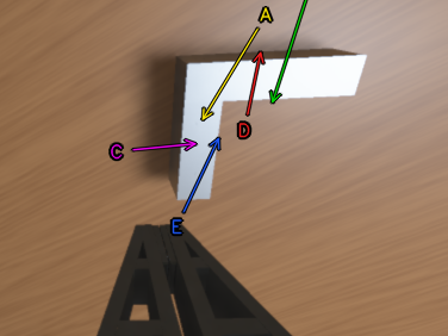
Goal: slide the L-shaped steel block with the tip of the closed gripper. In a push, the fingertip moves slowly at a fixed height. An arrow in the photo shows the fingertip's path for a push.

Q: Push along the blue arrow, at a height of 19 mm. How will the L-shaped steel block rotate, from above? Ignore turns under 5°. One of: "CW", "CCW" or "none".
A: none
